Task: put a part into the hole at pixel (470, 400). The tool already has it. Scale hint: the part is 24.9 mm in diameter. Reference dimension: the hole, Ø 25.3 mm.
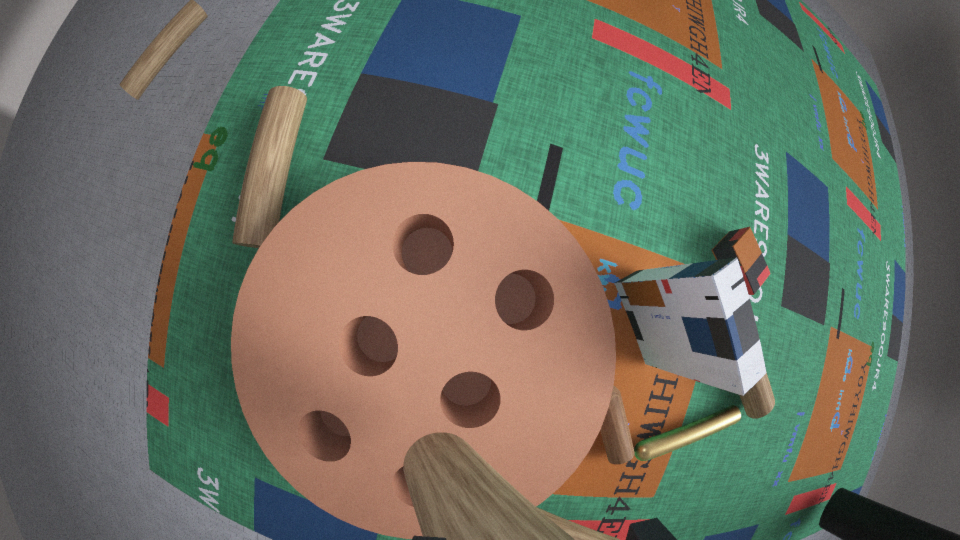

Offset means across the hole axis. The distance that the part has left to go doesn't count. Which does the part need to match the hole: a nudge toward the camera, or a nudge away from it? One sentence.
It needs a nudge toward the camera.
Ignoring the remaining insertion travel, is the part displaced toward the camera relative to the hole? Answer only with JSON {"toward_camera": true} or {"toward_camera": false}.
{"toward_camera": false}
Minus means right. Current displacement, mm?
14 mm
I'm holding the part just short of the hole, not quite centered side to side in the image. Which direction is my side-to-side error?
Leftward.
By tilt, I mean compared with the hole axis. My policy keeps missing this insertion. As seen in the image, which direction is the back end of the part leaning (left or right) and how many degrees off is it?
Right, 12 degrees
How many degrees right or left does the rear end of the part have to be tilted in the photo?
12° left.
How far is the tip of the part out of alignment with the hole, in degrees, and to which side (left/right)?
12 degrees, left
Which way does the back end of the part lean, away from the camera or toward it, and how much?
Toward the camera, 7 degrees.
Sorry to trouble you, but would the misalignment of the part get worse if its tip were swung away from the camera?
Yes
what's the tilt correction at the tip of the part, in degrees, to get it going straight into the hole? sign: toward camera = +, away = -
+7°
